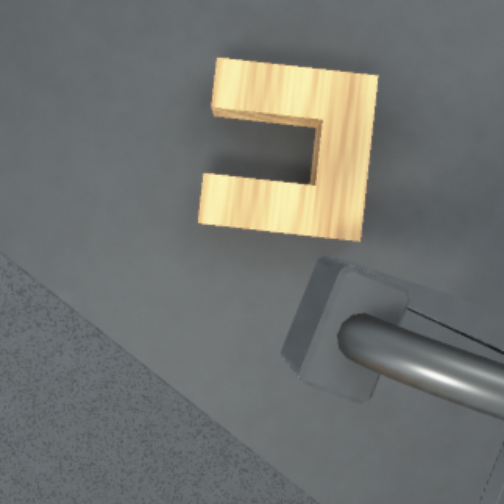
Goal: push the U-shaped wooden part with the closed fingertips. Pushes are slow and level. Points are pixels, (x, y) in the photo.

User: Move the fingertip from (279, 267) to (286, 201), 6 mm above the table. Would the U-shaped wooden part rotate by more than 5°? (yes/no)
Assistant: no
